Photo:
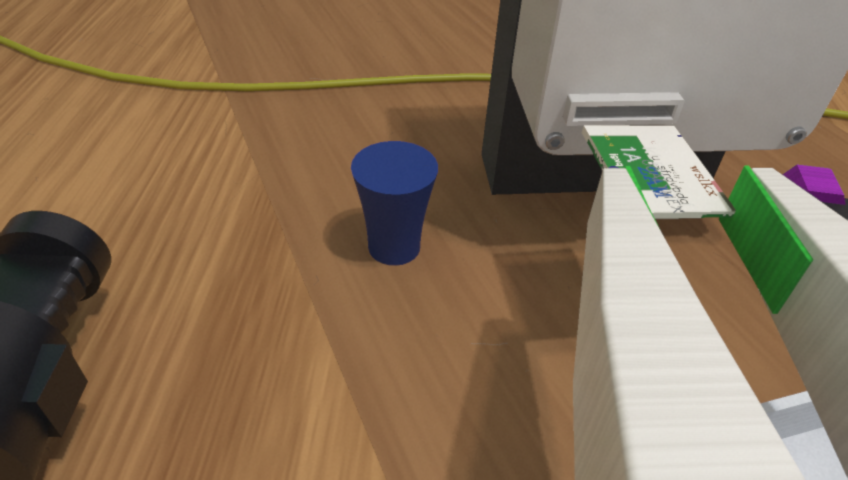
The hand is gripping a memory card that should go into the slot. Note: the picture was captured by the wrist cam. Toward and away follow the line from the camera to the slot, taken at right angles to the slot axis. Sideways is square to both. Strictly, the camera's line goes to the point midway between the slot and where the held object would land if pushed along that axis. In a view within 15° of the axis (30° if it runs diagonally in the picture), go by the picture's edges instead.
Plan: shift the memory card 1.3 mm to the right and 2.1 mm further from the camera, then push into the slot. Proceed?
Not yet. That move goes the wrong way. Tilt the memory card's back end 2° to the left and 2° nearer to the camera, pivoting on its leading end. Turn it 4° anticlockwise, as seen from its back end. Shift the memory card 1.3 mm to the right and 2.1 mm nearer to the camera. Then guide it straight in.

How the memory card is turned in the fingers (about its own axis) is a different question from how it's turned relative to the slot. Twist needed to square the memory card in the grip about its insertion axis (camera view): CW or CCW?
CCW

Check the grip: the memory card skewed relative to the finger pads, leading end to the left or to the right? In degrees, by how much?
5° left

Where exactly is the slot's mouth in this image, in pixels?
(625, 113)

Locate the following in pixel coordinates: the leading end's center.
(627, 128)

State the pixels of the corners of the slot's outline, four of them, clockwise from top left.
(577, 108), (676, 106), (671, 117), (574, 119)

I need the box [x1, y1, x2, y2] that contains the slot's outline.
[574, 106, 676, 119]

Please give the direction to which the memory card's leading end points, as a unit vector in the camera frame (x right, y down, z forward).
[-0.14, -0.70, 0.70]

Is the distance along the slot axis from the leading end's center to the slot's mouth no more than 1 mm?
No

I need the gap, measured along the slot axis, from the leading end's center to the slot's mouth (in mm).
3.3

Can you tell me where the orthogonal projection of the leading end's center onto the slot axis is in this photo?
(629, 120)

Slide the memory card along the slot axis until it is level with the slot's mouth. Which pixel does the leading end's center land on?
(623, 121)

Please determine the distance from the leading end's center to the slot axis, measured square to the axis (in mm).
2.5
